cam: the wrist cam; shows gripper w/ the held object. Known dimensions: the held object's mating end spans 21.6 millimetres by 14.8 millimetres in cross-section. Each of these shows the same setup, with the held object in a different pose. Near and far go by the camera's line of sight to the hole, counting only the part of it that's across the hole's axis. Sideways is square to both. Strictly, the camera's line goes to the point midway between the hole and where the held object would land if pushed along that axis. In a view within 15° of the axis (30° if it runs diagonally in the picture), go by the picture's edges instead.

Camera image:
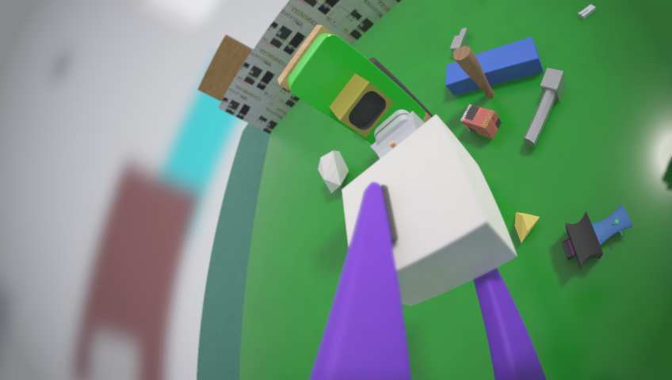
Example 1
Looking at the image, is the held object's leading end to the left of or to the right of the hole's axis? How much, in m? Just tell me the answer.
Right, 0.0020 m

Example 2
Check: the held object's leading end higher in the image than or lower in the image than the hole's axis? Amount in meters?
Higher, 0.0026 m

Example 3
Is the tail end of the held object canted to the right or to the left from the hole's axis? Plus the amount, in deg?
Left, 15°

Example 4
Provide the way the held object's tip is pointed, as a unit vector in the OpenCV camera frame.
[-0.02, -0.71, 0.70]

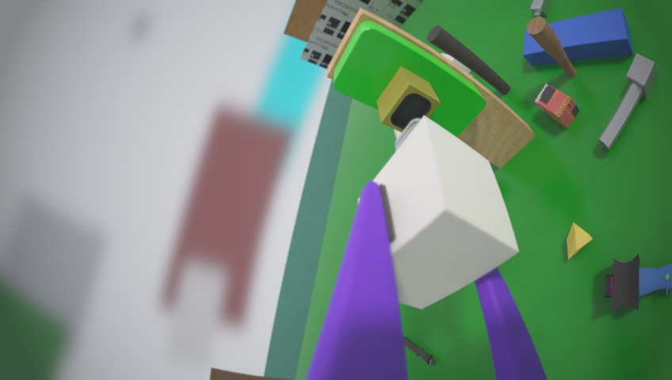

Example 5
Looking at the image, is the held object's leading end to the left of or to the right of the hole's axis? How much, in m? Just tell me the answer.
Left, 0.0024 m

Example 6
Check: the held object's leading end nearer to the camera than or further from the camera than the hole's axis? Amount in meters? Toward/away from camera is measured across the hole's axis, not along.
Further, 0.0021 m

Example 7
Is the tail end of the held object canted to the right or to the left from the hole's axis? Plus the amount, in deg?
Left, 4°

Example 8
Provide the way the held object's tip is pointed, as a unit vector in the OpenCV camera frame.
[0.16, -0.65, 0.74]

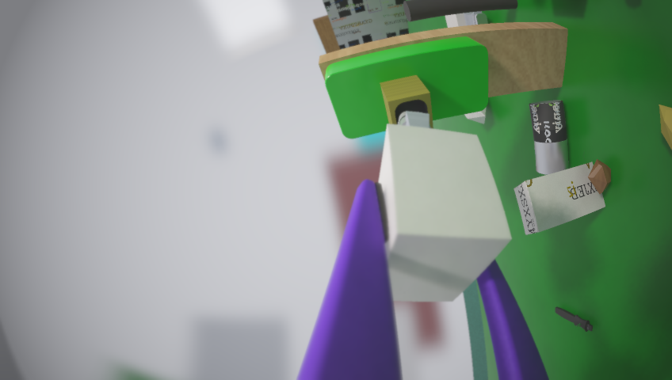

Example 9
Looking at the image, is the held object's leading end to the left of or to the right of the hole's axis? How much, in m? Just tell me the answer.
Left, 0.0026 m

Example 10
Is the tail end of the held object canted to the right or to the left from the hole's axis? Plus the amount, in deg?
Left, 7°

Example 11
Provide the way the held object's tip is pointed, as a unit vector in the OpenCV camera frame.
[0.12, -0.72, 0.69]

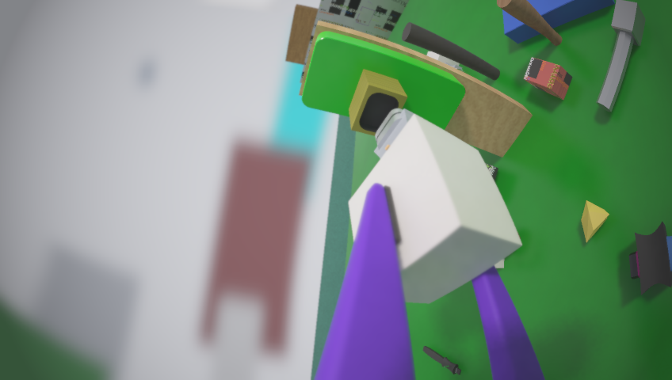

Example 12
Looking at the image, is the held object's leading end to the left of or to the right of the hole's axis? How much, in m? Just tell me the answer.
Right, 0.0057 m

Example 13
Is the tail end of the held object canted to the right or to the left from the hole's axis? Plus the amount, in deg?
0°

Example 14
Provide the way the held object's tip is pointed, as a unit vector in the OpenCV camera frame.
[-0.02, -0.72, 0.69]
